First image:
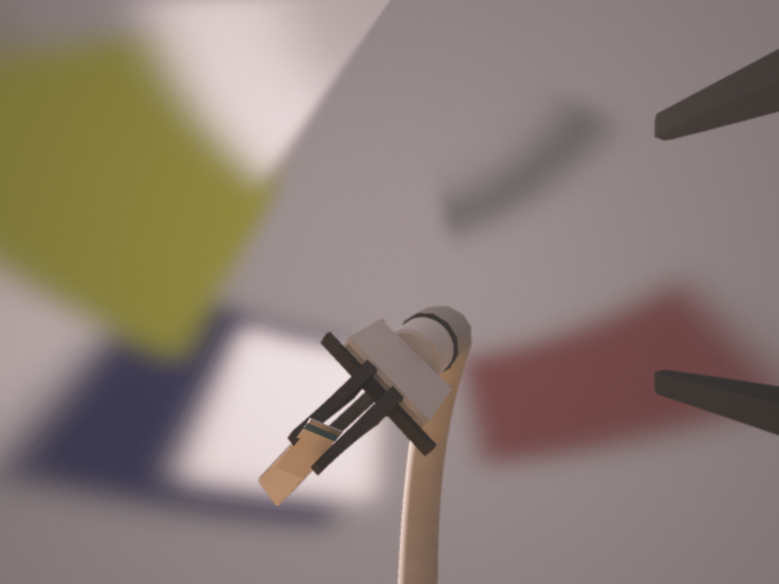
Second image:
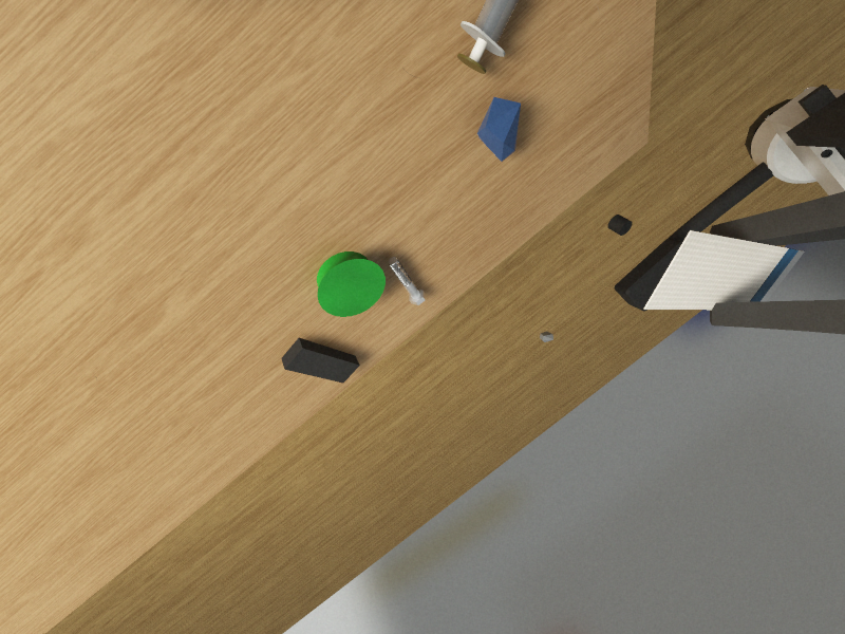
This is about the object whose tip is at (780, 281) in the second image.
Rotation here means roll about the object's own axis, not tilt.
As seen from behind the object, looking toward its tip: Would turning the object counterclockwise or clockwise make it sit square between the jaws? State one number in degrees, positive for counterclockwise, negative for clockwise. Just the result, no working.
30.5
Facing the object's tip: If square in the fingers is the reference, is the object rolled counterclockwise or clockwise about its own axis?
counterclockwise
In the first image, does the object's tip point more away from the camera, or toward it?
toward
